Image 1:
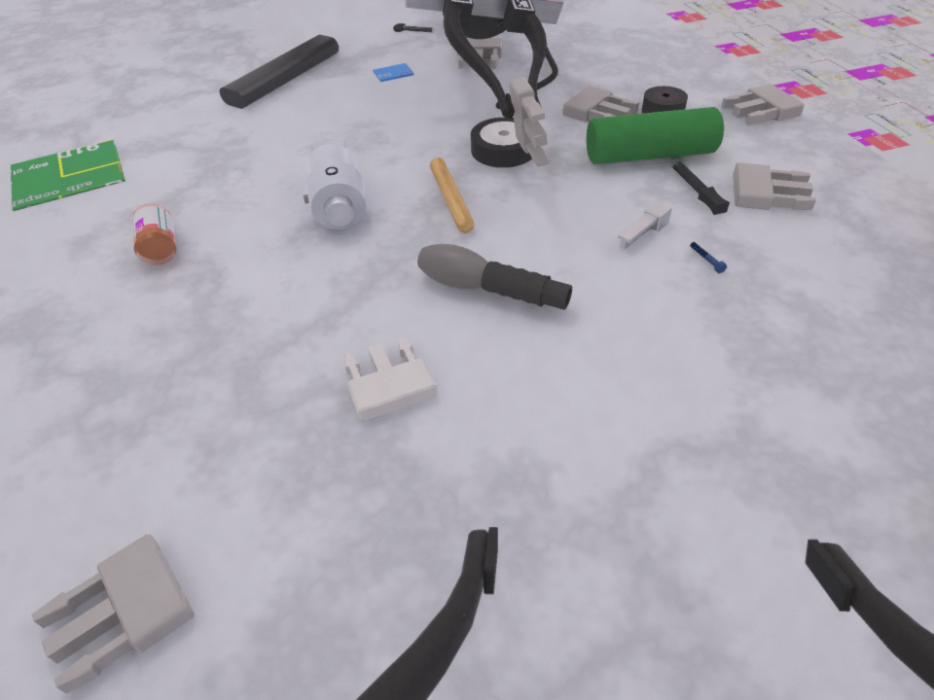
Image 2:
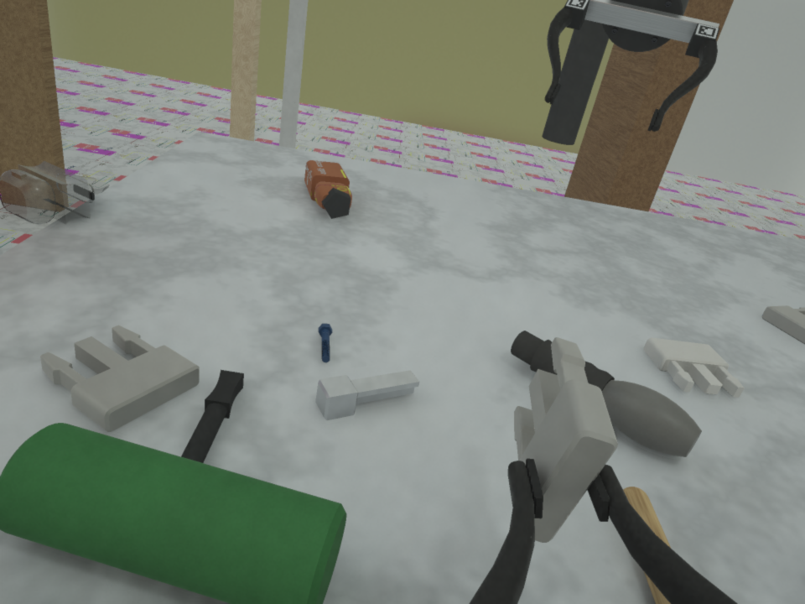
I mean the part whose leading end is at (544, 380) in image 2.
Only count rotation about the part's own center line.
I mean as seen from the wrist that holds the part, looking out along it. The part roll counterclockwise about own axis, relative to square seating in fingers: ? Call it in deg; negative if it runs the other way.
-20
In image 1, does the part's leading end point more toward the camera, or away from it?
toward
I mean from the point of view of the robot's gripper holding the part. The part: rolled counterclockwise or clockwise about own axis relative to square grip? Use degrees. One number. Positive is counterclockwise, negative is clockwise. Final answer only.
-20
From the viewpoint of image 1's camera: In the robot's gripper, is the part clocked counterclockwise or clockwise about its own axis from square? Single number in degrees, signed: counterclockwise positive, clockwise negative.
20
